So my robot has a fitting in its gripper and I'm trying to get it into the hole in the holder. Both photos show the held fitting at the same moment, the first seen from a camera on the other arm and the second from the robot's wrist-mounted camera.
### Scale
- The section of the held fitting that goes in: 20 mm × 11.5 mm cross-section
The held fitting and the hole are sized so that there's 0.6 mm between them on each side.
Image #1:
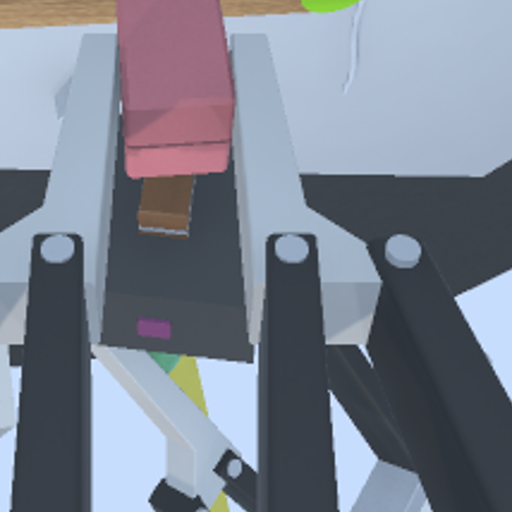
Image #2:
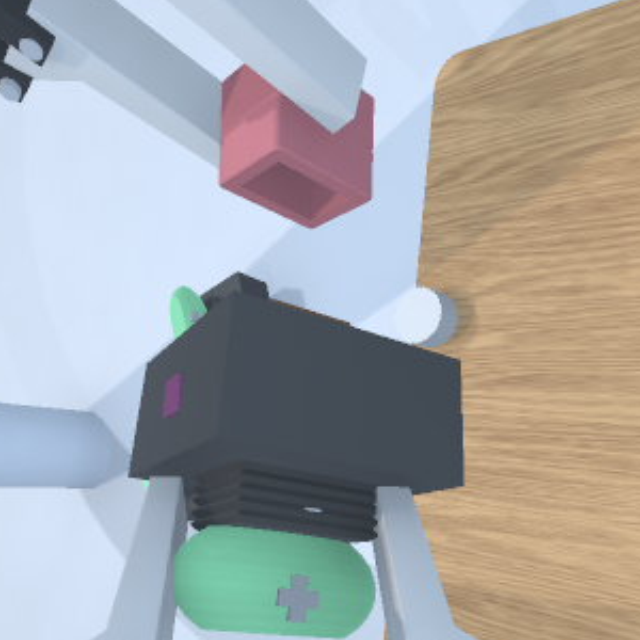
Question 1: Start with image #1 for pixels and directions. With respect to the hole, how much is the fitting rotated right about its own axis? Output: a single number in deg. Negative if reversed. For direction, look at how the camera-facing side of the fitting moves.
-12.5
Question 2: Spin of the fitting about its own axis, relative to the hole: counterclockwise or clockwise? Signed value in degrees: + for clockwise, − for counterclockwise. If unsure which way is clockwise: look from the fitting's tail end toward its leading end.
-12.5
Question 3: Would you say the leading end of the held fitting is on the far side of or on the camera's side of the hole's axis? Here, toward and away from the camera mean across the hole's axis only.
Far side
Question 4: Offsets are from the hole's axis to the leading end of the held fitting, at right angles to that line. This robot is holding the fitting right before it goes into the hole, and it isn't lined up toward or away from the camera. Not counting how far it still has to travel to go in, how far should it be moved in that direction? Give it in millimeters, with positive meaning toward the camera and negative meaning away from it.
+1.8 mm
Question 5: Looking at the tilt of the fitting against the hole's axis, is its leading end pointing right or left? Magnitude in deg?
1.4 degrees left
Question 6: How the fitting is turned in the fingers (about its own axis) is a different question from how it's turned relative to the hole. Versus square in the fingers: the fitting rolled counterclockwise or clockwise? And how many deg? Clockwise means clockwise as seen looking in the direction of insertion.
28.9 degrees clockwise
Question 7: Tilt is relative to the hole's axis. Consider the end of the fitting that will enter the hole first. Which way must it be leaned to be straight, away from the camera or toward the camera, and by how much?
Toward the camera, 4.0°
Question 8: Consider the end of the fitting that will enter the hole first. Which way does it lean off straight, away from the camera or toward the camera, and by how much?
Away from the camera, 4.0°
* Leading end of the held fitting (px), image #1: [168, 178]
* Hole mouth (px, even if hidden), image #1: [171, 116]
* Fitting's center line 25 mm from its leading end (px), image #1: [168, 234]
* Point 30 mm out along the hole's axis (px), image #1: [168, 190]
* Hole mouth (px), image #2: [296, 193]
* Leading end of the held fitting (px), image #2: [298, 319]
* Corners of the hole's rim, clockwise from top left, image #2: [239, 186], [278, 161], [350, 200], [311, 220]
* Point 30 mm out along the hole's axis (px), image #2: [292, 328]
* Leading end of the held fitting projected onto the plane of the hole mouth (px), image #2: [302, 196]
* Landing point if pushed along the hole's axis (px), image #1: [170, 109]
